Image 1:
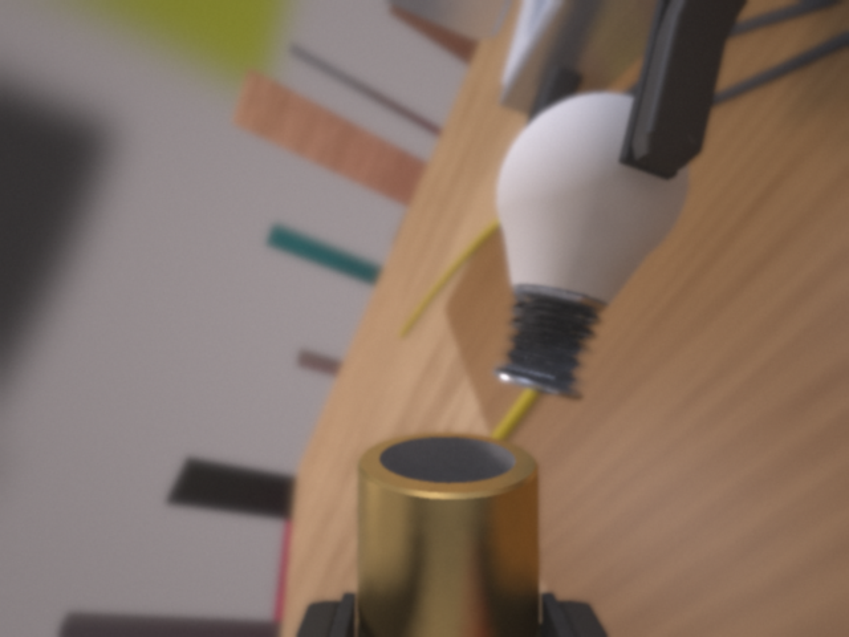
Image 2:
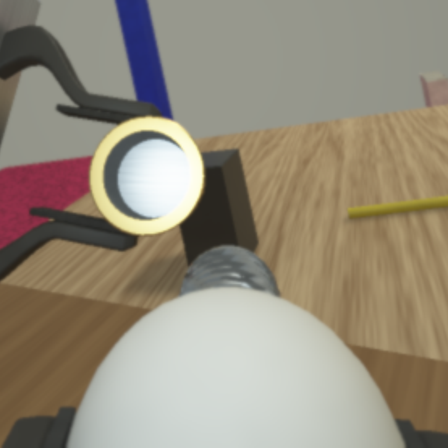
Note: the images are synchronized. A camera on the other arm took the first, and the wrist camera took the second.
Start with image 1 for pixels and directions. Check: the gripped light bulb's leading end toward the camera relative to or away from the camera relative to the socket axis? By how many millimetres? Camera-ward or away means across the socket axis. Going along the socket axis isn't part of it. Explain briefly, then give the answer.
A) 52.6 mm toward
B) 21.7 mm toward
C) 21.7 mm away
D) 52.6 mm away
Leading end at (535, 387), socket at (446, 455)
Gap along the axis ≈ 5.9 mm
Pushed straight in, it lands at (535, 419)
Its miss has a component of 39.3 px away from the camera
Scale that way ≈ 1.81 px/mm
Offset = 39.3 / 1.81 = 21.7 mm
=> C
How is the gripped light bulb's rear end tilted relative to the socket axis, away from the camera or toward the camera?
away
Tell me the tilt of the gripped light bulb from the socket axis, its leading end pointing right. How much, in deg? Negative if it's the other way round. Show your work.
Leading end at (535, 387)
50 mm back along its center line: (602, 122)
If it were straight, that would be at (532, 113)
The difference has a component of 71.9 px right
At about 5.77 px/mm, that's 71.9 / 5.77 = 12.5 mm
Its rear end leans asin(12.5 / 50) = 14° that way, so its leading end points left
=> -14
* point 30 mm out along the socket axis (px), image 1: (445, 227)
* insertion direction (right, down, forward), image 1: [0.00, 1.00, -0.02]
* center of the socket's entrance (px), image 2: (146, 174)
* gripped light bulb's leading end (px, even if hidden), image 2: (229, 292)
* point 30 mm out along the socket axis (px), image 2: (119, 163)
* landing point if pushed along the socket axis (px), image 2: (227, 286)
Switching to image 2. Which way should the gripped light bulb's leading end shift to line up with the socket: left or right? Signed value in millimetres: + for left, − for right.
15.6
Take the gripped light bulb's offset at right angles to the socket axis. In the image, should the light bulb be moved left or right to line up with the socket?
Left
